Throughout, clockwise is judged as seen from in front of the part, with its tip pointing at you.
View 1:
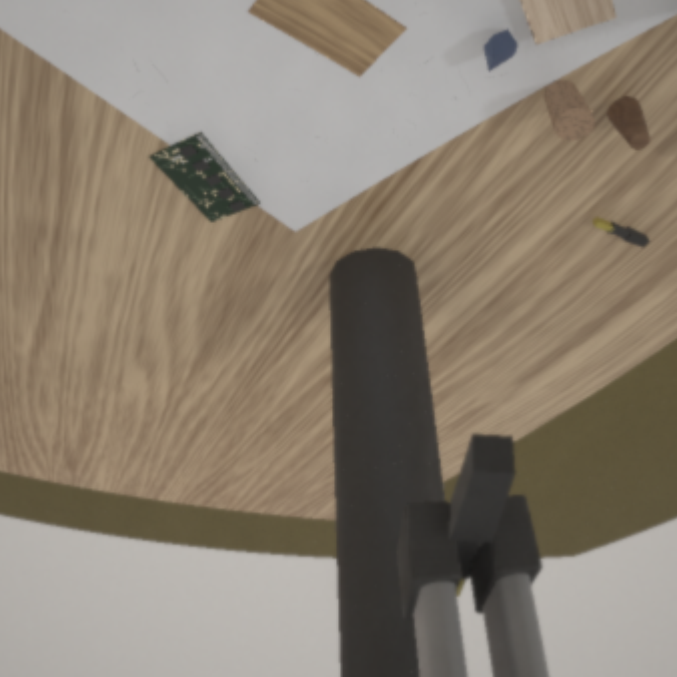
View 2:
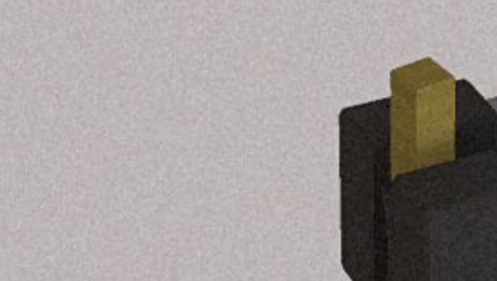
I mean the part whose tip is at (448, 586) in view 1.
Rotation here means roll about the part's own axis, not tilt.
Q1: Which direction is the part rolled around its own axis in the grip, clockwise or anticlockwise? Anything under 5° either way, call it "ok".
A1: anticlockwise
